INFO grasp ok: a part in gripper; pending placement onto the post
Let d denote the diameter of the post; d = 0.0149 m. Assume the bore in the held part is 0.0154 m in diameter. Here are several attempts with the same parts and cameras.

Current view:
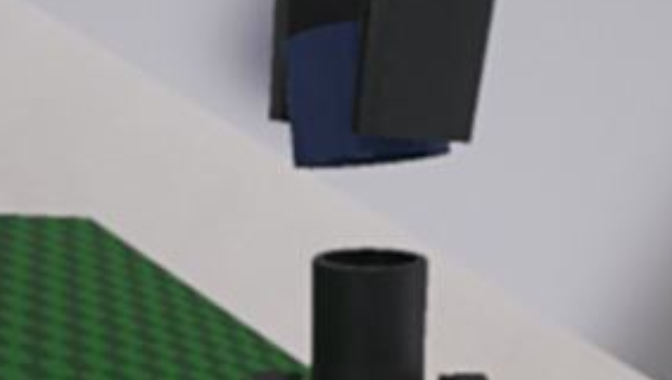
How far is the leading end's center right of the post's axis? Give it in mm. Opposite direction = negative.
-0.1
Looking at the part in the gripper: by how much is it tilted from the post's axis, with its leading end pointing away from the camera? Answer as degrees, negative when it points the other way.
-10
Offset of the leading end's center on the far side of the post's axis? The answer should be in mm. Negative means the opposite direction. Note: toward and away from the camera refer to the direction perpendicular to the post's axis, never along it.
2.5
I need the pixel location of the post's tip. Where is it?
x=370, y=257
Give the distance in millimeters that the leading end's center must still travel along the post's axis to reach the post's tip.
11.7 mm

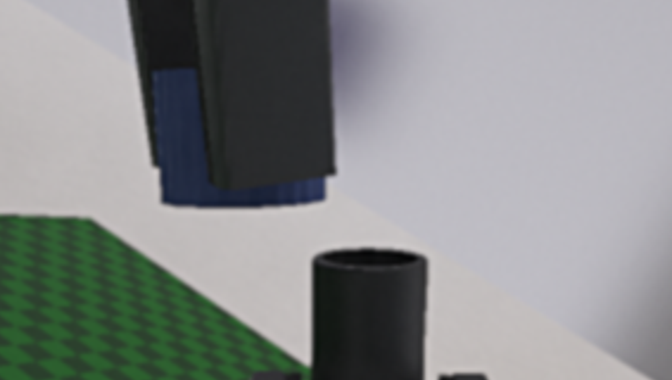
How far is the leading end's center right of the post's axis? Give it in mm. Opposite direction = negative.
-15.6
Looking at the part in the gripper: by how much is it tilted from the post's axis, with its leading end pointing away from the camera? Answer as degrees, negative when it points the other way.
-3
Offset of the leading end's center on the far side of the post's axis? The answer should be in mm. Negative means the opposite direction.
-5.1
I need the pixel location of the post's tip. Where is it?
x=370, y=257
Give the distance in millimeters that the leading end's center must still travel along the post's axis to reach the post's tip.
7.7 mm

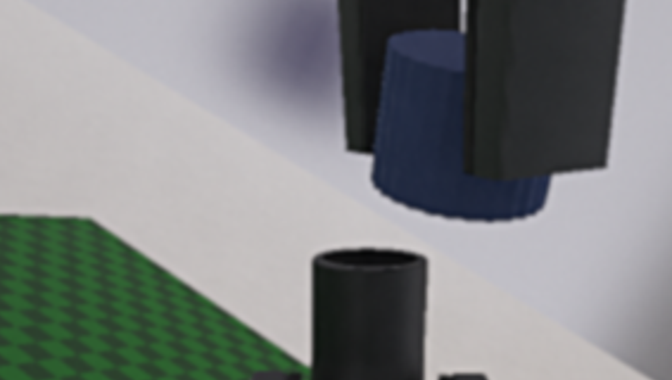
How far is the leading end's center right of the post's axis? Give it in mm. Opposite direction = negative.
10.0
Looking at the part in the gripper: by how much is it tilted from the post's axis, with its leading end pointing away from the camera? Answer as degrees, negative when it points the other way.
12
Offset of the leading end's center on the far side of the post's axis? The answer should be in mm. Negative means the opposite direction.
-10.9
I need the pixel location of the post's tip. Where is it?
x=370, y=257
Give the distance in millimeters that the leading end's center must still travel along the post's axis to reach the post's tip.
10.0 mm

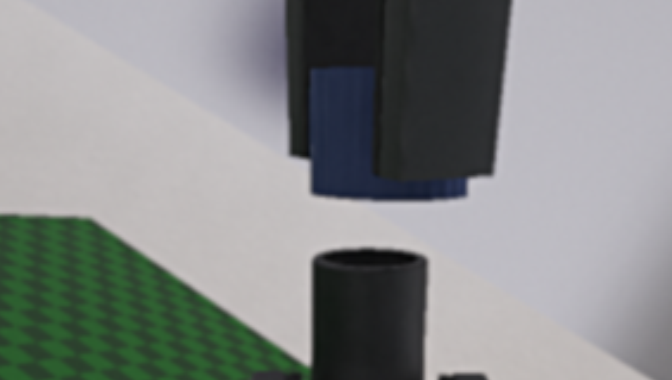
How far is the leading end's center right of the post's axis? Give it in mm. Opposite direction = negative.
2.0
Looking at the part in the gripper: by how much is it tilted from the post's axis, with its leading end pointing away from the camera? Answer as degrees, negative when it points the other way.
-2
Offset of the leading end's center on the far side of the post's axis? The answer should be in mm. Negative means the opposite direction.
1.2
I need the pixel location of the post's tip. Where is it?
x=370, y=257
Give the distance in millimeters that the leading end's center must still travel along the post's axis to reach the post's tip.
7.7 mm

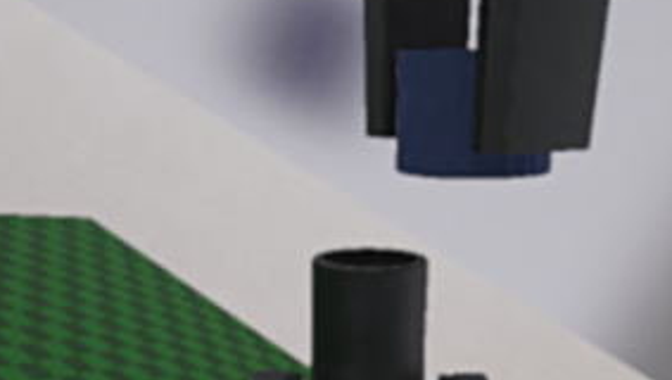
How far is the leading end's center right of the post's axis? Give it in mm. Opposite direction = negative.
12.5
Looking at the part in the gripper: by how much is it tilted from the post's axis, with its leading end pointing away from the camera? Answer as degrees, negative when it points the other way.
0
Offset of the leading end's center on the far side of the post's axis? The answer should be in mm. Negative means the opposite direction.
6.9
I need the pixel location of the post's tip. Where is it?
x=370, y=257
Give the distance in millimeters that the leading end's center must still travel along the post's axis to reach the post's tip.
10.2 mm

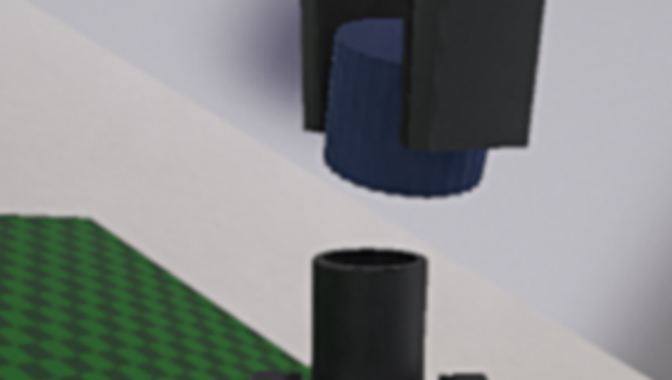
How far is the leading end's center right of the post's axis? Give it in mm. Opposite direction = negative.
3.7
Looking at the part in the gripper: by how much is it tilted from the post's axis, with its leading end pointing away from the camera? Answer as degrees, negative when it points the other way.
15
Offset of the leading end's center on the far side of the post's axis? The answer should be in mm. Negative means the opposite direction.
-0.4
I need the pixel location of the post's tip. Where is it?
x=370, y=257
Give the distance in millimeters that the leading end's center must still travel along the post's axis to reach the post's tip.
11.4 mm
